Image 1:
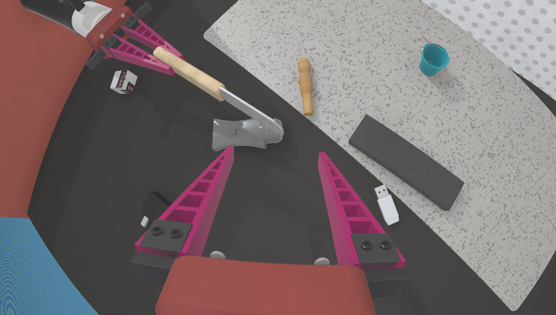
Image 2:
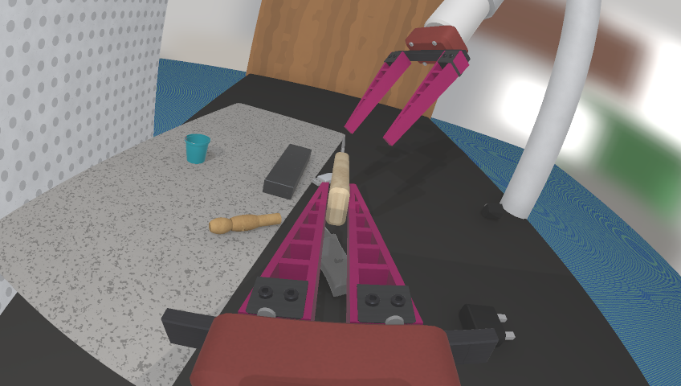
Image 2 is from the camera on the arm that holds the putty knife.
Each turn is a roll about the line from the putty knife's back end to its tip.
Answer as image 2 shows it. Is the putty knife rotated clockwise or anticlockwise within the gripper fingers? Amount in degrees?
Clockwise, 5 degrees
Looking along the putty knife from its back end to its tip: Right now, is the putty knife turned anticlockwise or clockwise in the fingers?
Clockwise
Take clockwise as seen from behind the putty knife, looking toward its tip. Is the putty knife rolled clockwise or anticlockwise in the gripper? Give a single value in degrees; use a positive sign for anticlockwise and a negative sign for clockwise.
-5
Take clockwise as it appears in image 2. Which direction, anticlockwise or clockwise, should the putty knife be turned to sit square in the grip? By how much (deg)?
Anticlockwise, 5 degrees
